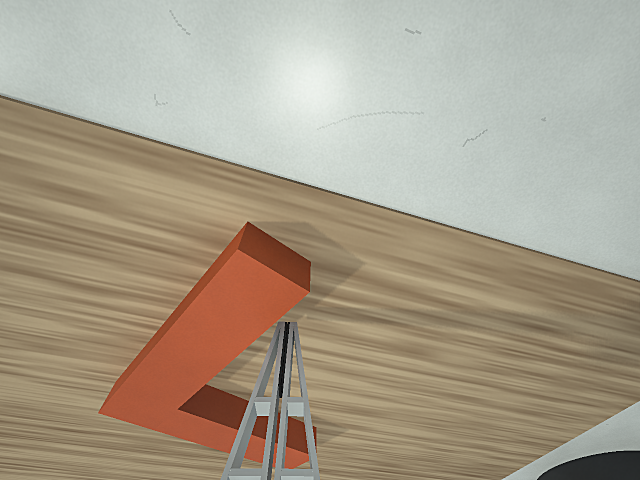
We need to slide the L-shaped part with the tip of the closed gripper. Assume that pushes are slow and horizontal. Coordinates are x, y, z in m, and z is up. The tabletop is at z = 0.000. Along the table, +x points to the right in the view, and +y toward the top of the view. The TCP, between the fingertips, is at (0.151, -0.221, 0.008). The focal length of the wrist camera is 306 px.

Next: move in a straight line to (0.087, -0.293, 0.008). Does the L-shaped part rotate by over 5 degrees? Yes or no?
No
